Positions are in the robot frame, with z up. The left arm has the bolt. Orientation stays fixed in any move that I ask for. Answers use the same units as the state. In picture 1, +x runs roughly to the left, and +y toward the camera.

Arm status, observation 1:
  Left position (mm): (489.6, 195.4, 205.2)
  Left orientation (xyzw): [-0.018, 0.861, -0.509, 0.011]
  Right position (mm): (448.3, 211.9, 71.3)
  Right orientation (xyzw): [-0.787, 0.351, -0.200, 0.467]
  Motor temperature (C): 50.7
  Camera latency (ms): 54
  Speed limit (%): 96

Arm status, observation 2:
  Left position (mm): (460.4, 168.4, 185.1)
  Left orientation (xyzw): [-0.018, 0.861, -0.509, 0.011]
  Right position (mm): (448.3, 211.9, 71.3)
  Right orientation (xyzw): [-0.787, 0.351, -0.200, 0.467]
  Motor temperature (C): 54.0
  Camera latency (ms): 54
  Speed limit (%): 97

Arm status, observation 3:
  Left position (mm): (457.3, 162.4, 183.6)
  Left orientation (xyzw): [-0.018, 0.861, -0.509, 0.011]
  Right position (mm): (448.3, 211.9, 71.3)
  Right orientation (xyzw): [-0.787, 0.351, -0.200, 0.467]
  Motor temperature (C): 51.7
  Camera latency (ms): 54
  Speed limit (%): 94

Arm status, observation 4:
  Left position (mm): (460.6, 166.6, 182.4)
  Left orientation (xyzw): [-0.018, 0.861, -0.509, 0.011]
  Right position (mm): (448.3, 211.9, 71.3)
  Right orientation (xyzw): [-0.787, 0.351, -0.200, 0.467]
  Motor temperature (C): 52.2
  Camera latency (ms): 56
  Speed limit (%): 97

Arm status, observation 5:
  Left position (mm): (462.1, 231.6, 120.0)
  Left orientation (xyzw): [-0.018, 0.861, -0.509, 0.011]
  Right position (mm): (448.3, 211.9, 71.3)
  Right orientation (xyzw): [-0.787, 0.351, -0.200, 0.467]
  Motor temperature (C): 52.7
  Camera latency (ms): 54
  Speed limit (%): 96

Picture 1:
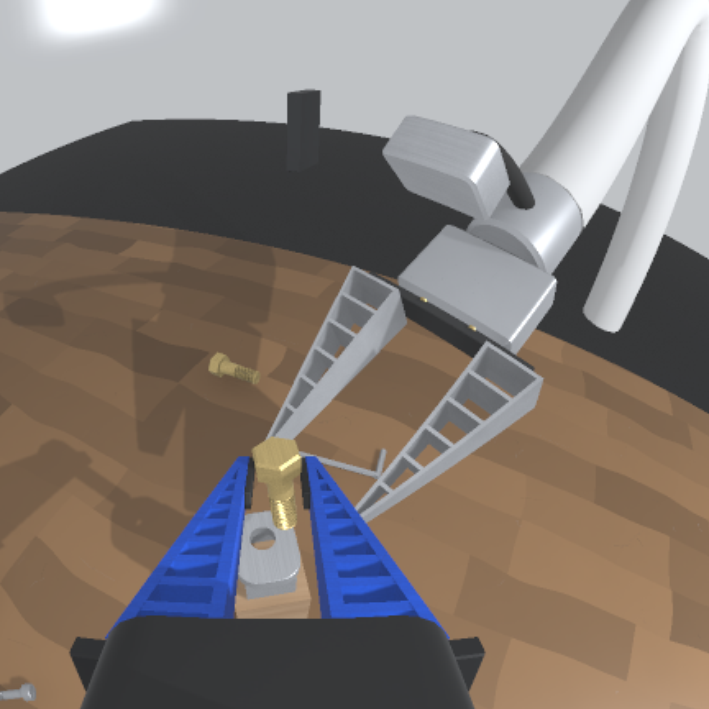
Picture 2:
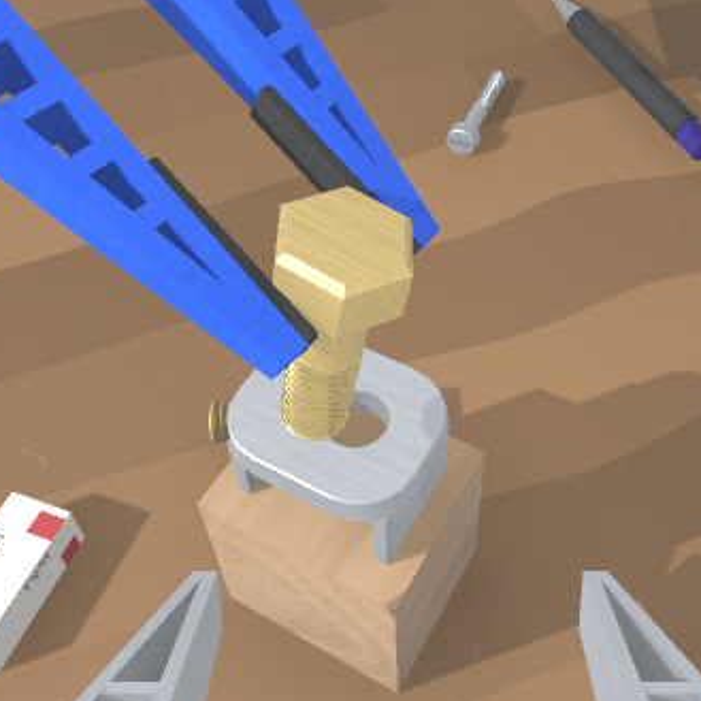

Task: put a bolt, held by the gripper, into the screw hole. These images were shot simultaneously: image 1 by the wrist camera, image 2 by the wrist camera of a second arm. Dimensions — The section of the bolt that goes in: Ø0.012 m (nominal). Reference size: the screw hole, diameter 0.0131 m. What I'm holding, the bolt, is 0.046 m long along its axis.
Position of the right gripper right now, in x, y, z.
(448.3, 211.9, 71.3)
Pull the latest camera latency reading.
54 ms
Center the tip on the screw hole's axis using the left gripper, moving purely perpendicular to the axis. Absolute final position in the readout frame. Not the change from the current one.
(473.3, 233.5, 120.0)
